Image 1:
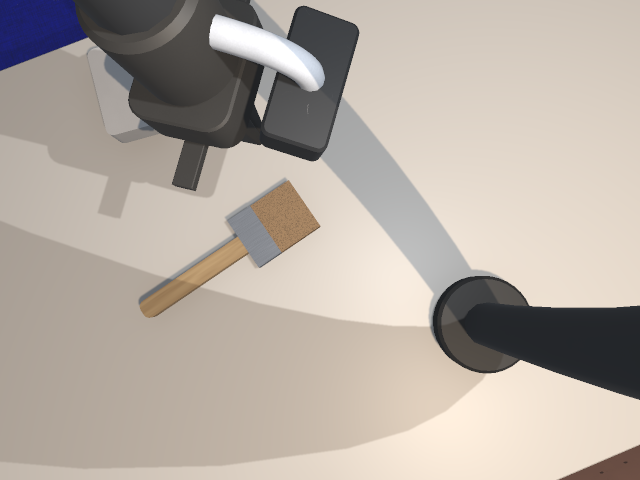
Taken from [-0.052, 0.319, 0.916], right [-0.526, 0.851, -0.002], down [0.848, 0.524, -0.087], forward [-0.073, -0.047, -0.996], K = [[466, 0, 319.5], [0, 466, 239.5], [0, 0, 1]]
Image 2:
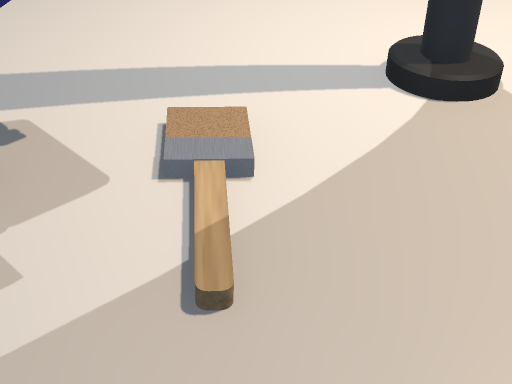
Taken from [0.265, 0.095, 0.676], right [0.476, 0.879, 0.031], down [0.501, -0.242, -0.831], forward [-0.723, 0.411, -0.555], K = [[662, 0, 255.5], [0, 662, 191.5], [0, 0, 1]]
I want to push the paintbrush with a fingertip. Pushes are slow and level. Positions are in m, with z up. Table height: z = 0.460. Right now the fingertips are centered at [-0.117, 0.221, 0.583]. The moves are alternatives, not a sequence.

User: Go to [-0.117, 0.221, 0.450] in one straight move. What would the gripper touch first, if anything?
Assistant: The table

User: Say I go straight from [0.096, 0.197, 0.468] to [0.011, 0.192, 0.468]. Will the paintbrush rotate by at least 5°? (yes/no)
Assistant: yes

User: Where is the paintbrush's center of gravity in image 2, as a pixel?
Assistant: [209, 168]
